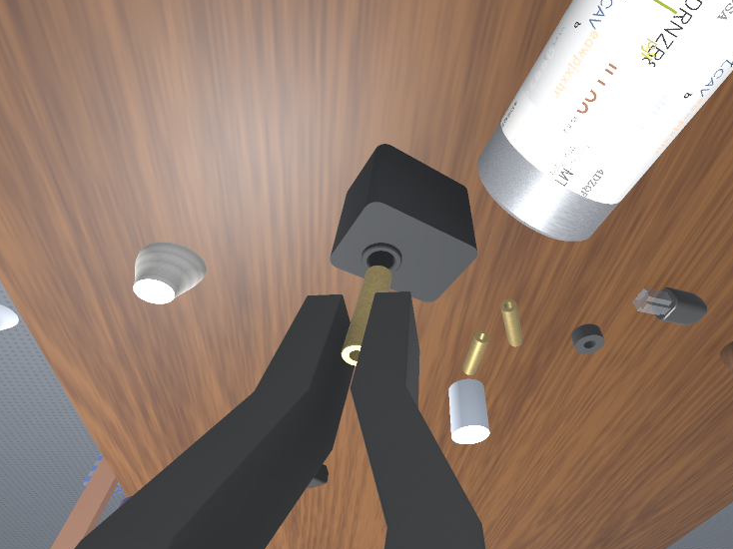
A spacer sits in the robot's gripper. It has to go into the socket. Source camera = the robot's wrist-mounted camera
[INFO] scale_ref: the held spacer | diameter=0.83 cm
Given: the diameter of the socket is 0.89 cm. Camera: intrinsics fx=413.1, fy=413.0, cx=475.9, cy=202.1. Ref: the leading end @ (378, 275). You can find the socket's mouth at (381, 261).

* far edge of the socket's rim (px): (380, 270)
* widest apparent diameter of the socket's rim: 27 px
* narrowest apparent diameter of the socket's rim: 19 px
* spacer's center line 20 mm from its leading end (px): (366, 323)
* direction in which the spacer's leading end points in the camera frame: [-0.02, -0.52, 0.86]
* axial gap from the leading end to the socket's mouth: 7.6 mm
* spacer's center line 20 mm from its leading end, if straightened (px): (373, 327)
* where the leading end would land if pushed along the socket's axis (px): (380, 259)
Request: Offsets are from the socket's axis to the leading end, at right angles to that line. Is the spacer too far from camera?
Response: No
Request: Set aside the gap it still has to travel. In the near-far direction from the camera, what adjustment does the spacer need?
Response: Move it farther from the camera.
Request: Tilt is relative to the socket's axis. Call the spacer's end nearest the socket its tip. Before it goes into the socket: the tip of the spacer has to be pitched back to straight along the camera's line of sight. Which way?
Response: Toward the lens
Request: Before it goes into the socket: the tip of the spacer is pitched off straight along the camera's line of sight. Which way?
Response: Away from the lens
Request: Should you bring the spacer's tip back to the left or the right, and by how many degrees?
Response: The left, 6°
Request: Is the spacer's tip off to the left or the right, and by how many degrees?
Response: The right, 6°
